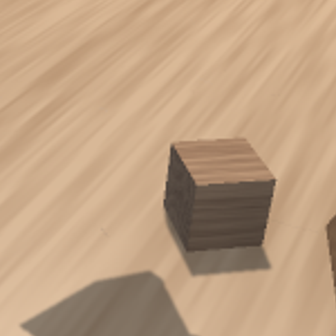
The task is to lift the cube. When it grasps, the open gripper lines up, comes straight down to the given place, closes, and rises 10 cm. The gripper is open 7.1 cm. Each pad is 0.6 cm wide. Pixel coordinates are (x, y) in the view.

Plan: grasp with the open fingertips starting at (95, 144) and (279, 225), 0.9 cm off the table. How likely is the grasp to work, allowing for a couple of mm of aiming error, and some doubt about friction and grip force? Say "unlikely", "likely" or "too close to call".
too close to call
